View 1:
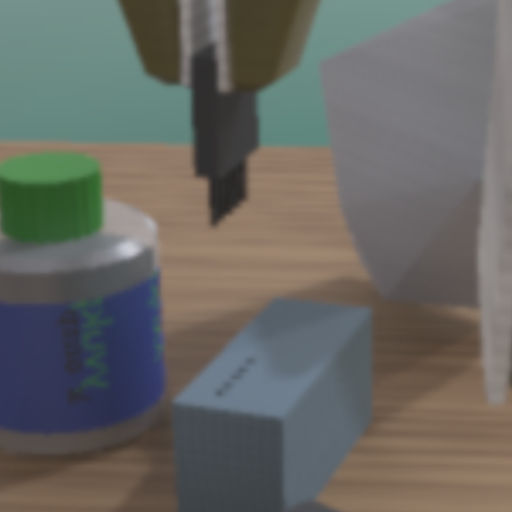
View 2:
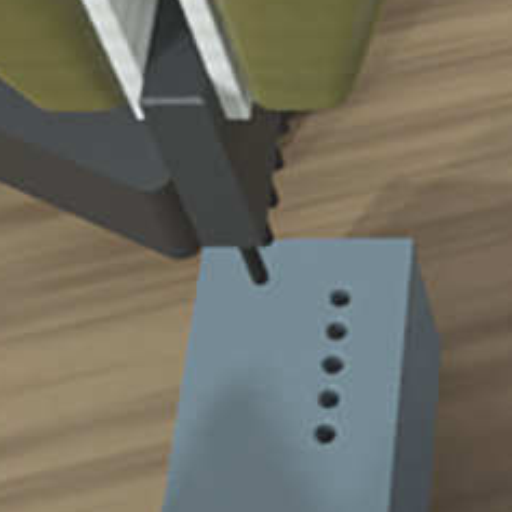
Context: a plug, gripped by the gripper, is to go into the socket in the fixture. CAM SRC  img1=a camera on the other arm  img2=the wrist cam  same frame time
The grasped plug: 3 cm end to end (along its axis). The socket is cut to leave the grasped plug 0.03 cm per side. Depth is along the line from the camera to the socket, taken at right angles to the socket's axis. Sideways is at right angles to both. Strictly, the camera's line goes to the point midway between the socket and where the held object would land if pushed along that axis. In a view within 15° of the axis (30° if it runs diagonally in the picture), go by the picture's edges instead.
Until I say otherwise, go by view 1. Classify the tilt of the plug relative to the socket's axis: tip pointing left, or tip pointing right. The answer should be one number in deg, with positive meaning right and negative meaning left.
0

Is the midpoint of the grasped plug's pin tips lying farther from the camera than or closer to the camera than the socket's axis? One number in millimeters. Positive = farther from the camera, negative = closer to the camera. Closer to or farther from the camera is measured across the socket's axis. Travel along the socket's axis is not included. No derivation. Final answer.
0

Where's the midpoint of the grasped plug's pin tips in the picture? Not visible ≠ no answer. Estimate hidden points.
(229, 213)

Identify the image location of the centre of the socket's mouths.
(234, 376)

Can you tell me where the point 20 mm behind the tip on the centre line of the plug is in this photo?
(225, 100)

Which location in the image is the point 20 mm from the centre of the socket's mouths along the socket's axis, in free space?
(231, 273)

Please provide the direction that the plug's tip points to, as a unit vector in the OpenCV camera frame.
[0.00, 0.92, 0.40]

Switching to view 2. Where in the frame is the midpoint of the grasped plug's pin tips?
(271, 201)

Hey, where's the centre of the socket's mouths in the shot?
(333, 363)

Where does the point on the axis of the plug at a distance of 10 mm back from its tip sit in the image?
(247, 137)

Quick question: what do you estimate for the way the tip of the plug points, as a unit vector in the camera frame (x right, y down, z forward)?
[0.00, 0.56, 0.83]

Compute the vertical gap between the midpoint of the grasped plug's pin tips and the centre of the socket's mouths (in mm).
31 mm

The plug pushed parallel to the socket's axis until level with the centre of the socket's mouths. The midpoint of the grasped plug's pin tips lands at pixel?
(333, 363)

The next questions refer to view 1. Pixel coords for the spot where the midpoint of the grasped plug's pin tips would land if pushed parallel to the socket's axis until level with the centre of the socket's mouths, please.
(234, 376)
